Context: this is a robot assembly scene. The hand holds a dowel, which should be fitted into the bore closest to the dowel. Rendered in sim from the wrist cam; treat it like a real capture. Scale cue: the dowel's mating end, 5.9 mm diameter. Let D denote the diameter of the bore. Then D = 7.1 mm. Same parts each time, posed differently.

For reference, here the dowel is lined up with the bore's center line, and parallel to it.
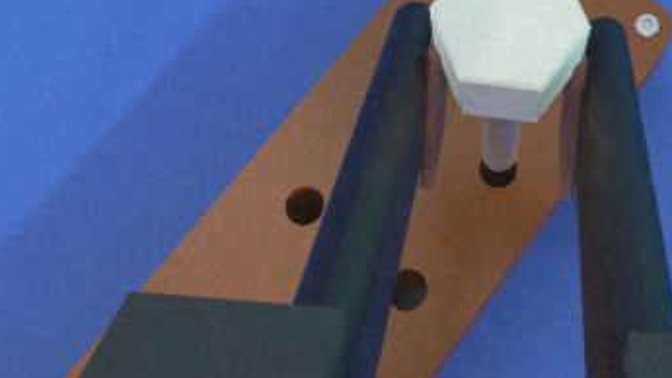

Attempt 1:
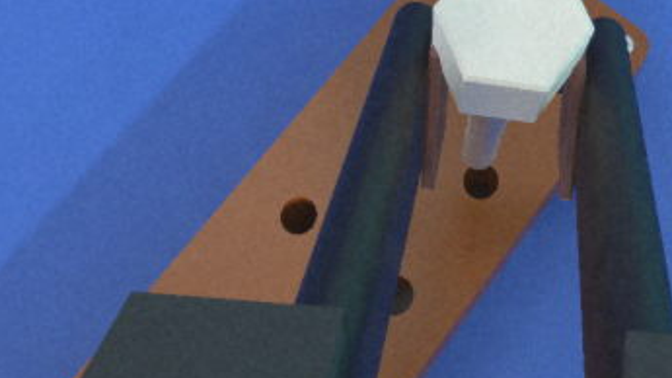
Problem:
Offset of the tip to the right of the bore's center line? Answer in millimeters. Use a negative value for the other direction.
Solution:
-0.4
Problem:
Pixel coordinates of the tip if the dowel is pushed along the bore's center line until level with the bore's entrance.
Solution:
[479, 180]
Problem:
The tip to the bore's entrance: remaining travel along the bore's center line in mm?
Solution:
Unclear when looking along the axis: roughly 7 to 30 mm. A look from the side would help.

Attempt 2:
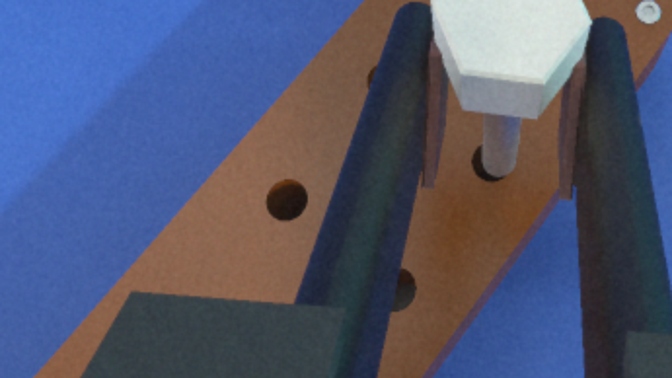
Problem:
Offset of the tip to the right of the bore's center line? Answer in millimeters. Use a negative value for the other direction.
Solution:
1.3
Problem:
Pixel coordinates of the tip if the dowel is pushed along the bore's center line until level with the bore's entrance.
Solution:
[499, 162]
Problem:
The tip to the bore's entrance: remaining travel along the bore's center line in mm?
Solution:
Unclear when looking along the axis: roughly 0 to 5 mm. A look from the side would help.

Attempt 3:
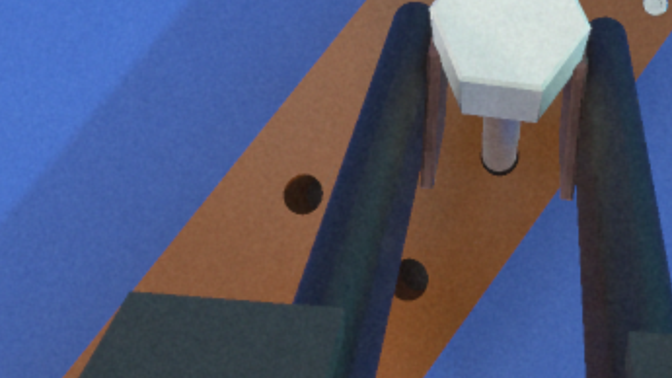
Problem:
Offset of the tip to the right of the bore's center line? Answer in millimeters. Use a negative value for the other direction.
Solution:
0.0
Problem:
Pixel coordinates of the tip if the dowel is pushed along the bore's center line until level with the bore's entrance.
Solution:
[499, 155]
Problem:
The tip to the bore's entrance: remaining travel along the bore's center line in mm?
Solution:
Unclear when looking along the axis: roughly 0 to 10 mm. A look from the side would help.

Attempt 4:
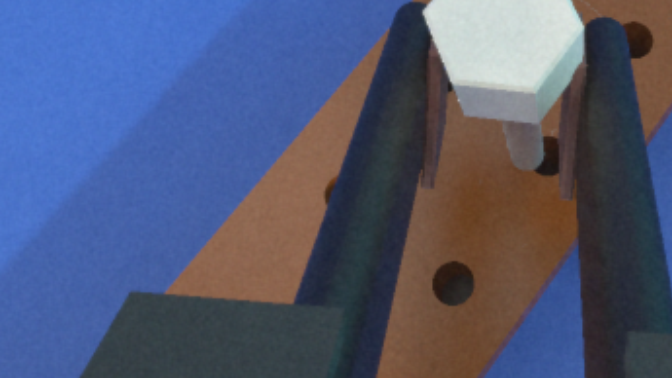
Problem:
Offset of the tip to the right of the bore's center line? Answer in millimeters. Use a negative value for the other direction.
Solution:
-3.7
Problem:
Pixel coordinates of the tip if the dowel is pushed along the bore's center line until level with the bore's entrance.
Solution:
[527, 155]
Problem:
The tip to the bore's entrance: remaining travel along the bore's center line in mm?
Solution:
Unclear when looking along the axis: roughly 0 to 4 mm. A look from the side would help.

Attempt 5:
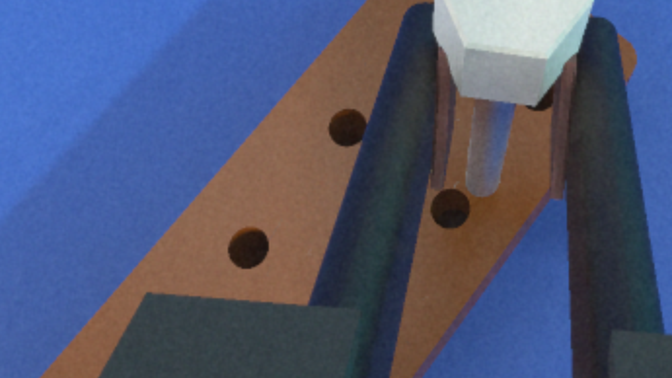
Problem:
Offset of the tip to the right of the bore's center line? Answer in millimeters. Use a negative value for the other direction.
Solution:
5.6
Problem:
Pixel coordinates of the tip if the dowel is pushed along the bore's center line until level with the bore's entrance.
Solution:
[482, 190]
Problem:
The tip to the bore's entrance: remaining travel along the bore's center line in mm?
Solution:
Unclear when looking along the axis: roughly 0 to 13 mm. A look from the side would help.

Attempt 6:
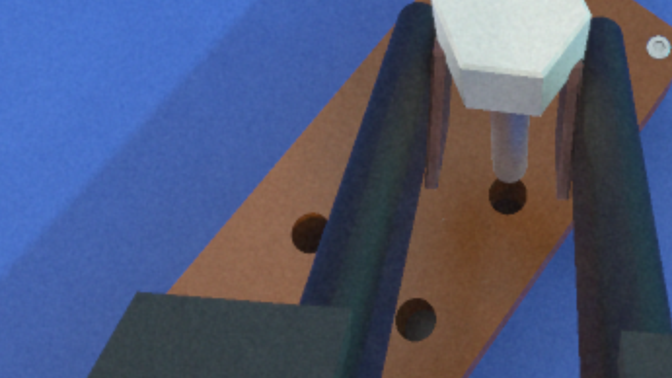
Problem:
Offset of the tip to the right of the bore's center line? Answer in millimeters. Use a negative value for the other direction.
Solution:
0.1
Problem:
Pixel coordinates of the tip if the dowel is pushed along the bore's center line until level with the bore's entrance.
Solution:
[508, 179]
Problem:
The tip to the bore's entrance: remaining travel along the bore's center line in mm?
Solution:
Unclear when looking along the axis: roughly 0 to 15 mm. A look from the side would help.

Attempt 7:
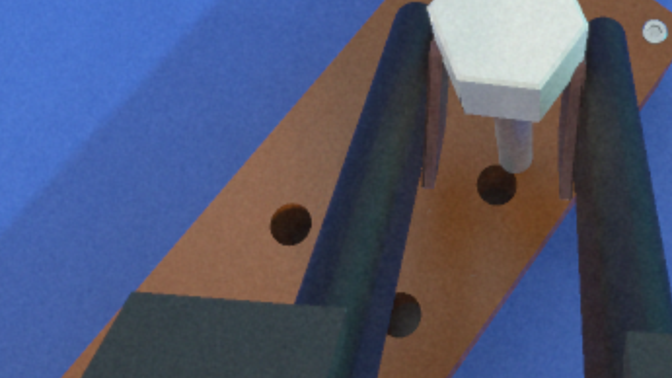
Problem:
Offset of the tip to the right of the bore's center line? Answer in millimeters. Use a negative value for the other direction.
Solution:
3.2
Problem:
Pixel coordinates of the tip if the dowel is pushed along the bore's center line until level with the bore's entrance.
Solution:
[515, 159]
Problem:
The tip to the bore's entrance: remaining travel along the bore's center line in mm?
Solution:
Unclear when looking along the axis: roughly 0 to 5 mm. A look from the side would help.
